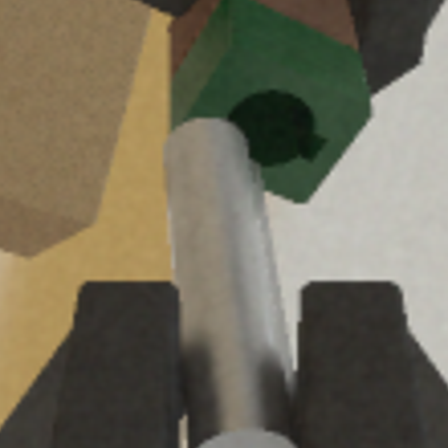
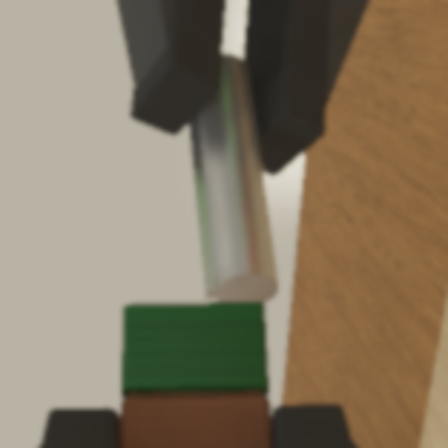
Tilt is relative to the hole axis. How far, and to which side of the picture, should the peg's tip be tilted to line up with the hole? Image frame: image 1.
3° to the right
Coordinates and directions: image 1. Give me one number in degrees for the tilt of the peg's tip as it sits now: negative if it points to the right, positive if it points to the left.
+3°
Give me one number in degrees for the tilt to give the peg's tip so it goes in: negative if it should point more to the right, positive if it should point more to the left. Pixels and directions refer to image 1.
-3°
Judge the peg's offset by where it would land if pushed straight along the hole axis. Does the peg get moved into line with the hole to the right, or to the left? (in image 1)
right
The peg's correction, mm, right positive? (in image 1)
6.3 mm
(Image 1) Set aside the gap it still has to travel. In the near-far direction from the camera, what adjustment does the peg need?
Move it farther from the camera.
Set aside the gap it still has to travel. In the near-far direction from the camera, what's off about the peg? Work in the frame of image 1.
It's too near the camera.
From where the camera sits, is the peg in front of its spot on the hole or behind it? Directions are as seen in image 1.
in front
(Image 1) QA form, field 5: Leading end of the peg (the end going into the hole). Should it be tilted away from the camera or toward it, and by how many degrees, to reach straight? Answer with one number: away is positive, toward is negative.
3°
